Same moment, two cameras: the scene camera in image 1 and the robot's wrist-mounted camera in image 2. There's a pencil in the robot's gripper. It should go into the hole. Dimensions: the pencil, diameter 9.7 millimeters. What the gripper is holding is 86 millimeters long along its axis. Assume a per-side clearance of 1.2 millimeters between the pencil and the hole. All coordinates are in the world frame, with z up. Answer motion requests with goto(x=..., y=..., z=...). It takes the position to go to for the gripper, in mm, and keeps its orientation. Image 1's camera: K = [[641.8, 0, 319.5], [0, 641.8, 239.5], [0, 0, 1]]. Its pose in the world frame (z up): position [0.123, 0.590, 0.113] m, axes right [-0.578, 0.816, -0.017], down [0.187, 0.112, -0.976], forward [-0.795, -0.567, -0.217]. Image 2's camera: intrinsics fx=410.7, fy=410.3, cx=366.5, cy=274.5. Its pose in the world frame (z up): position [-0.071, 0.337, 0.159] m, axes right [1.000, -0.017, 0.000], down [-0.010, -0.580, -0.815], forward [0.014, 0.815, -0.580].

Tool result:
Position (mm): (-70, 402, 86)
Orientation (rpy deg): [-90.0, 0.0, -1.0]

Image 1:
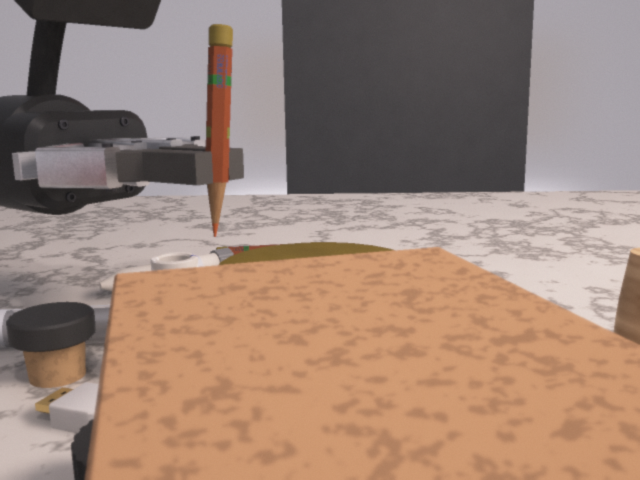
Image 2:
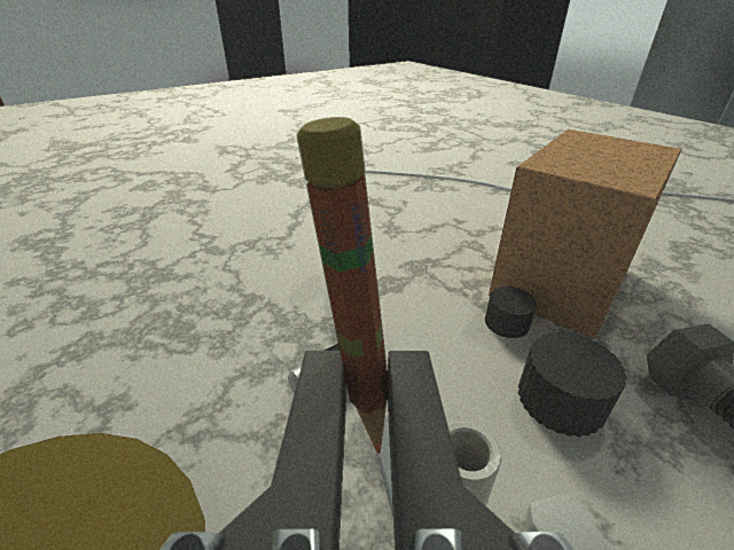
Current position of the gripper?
(-70, 402, 86)

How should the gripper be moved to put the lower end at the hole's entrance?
goto(x=-45, y=404, z=83)

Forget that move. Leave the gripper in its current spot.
goto(x=-70, y=402, z=86)
